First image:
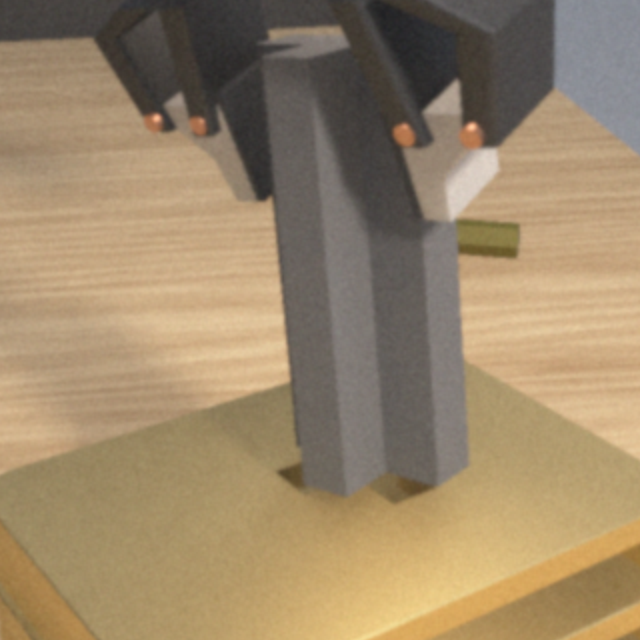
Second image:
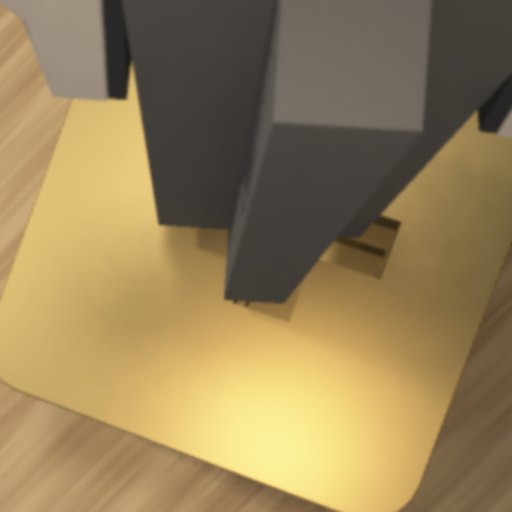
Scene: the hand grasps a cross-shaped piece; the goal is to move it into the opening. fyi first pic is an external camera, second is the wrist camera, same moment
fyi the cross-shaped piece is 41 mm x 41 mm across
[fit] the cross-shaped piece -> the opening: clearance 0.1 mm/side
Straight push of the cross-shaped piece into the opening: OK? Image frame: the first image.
Not yet. Swing the cross-shaped piece's rear end 5° right and 5° toward the camera, pivoting on its lower end. Roll it 16° clockwise, as seen from its rear end. Shift the cross-shaped piece 4.4 mm left and 6.1 mm away from the camera. Then guide it straight in.
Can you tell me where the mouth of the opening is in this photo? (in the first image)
[361, 457]
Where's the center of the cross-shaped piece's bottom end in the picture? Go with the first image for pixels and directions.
[380, 455]
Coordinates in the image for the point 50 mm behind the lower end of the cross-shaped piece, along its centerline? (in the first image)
[364, 250]
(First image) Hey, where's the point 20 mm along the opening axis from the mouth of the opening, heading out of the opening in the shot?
[362, 382]
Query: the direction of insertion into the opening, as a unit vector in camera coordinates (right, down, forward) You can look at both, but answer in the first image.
[0.02, 0.92, 0.40]
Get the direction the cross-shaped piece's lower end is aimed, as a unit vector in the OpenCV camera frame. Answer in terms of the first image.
[0.10, 0.95, 0.31]
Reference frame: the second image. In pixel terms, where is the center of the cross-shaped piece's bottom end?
[260, 201]
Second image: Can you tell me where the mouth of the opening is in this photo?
[295, 219]
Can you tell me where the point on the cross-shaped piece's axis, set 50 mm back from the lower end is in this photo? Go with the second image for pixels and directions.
[292, 103]
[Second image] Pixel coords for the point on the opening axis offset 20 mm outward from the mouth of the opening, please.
[296, 188]
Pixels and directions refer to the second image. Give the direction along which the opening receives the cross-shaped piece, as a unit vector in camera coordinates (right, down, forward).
[0.14, 0.02, 0.99]
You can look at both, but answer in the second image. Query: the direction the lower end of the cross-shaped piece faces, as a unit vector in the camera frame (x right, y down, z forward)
[0.02, -0.01, 1.00]
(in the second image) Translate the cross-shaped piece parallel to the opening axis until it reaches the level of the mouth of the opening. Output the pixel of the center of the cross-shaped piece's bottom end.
[261, 207]
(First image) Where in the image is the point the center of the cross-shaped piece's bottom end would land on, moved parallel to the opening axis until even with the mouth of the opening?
[380, 471]
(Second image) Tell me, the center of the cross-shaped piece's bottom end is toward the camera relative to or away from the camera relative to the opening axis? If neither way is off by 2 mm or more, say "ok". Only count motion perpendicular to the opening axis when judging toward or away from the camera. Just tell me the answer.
Away
